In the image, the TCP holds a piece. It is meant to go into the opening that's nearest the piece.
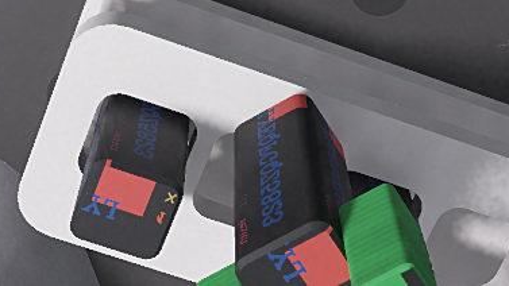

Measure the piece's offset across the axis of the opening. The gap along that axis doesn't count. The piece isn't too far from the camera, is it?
No, it isn't.
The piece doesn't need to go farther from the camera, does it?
Yes, it does.
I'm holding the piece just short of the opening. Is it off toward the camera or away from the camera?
It's off toward the camera.
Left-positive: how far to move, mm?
7.5 mm
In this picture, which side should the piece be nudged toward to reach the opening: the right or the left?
It should be nudged toward the left.
